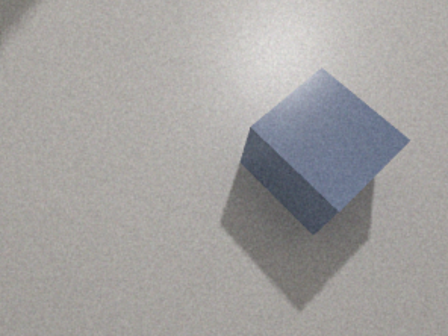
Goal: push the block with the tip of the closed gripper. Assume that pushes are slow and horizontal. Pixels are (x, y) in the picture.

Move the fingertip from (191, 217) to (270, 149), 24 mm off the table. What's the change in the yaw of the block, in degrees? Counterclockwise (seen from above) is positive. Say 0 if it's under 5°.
-17
